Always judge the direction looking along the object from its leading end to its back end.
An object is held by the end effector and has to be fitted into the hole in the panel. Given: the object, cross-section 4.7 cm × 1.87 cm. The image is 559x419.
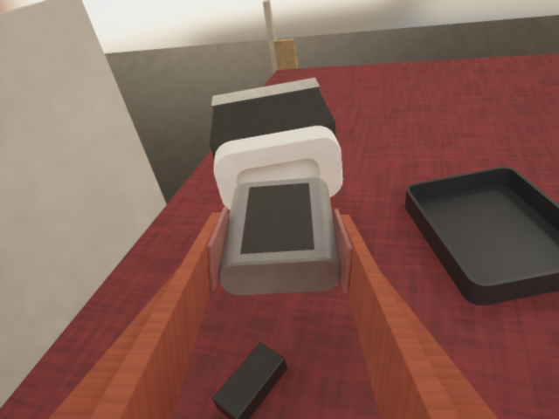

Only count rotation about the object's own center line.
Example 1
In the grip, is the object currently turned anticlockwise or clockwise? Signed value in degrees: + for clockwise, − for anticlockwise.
6
